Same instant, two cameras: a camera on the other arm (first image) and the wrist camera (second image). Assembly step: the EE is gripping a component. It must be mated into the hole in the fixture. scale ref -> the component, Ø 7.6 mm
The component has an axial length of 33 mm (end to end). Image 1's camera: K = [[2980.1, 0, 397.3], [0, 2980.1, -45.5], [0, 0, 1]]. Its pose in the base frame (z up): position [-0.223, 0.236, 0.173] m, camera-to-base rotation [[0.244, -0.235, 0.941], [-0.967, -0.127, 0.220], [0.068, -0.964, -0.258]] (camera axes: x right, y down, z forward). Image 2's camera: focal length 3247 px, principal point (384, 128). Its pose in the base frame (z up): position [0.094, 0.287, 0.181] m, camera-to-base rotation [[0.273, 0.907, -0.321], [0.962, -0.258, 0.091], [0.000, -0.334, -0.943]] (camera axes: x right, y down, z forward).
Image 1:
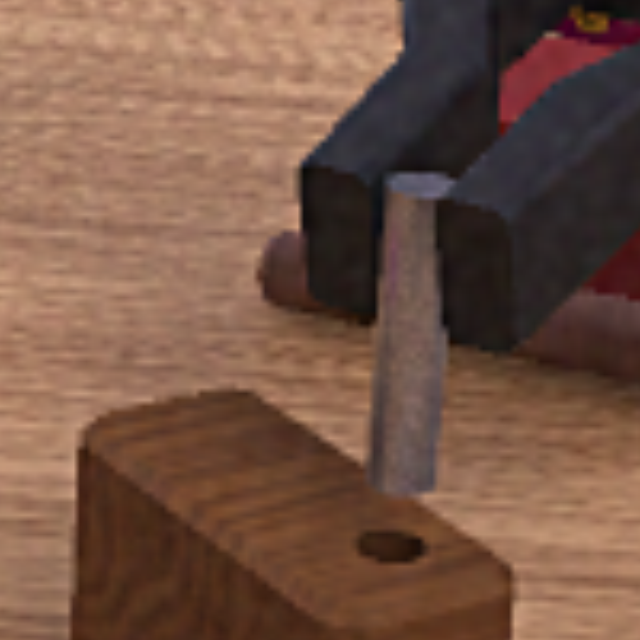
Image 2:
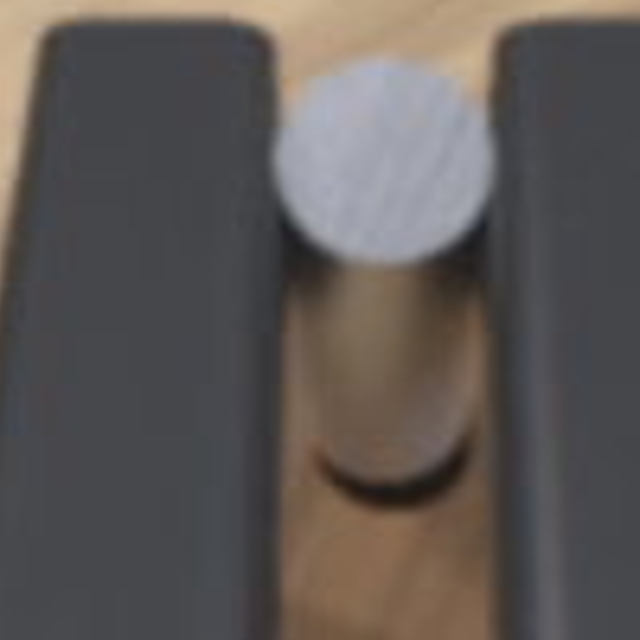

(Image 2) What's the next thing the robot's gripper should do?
It's lined up and straight, so push it straight in.
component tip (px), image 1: (401, 480)
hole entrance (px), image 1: (390, 546)
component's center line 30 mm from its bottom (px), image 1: (421, 211)
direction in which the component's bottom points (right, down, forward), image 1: [-0.07, 0.96, 0.26]
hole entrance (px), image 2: (393, 432)
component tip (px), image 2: (384, 397)
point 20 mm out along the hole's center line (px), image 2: (395, 313)
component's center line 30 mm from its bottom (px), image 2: (384, 185)
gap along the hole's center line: 7.6 mm
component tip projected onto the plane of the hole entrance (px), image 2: (384, 438)
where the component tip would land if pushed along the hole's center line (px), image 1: (396, 546)

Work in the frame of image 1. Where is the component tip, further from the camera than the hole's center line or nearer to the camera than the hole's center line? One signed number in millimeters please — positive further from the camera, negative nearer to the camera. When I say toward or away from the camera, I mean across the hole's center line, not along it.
0.1

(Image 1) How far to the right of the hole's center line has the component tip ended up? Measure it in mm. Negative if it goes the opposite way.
0.6
